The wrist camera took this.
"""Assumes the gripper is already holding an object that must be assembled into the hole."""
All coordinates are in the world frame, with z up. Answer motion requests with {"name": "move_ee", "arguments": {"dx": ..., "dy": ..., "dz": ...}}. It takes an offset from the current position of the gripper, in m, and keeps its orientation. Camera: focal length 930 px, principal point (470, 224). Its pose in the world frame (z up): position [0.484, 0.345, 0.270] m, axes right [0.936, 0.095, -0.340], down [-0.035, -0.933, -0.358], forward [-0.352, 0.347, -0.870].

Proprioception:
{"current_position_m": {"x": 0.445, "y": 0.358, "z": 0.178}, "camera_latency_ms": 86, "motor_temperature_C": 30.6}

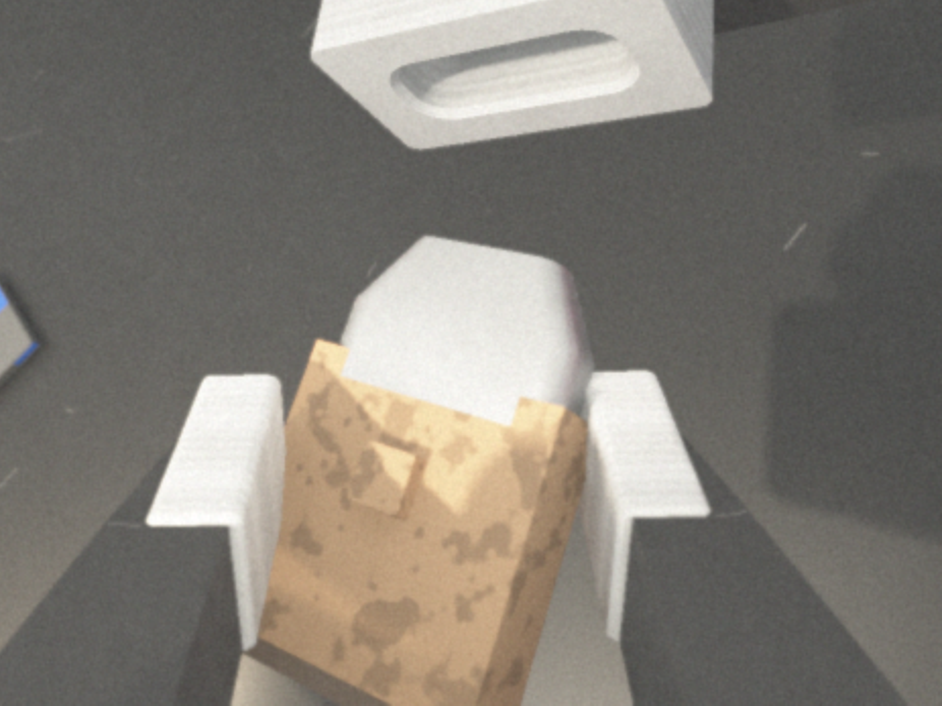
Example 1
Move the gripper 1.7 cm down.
{"name": "move_ee", "arguments": {"dx": 0.000, "dy": 0.000, "dz": -0.017}}

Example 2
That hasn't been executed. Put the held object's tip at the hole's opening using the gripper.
{"name": "move_ee", "arguments": {"dx": 0.000, "dy": 0.022, "dz": 0.001}}
